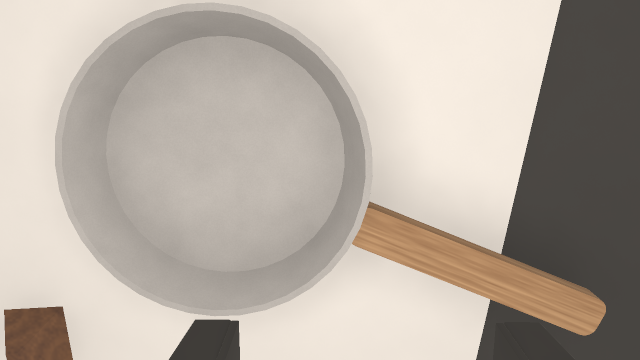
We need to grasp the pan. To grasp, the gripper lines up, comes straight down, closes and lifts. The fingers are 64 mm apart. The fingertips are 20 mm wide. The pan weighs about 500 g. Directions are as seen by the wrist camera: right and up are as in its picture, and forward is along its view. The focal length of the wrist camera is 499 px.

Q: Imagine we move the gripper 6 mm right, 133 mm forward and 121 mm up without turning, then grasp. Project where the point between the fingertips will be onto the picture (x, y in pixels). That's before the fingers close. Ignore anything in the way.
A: (353, 34)

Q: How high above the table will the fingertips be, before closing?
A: 5 mm

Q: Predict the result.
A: A finger hits the pan on the way in.

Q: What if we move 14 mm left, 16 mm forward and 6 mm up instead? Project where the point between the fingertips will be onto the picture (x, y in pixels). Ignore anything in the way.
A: (312, 317)

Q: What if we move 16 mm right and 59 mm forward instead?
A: (395, 300)

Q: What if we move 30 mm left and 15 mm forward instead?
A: (255, 338)

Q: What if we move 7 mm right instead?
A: (392, 356)
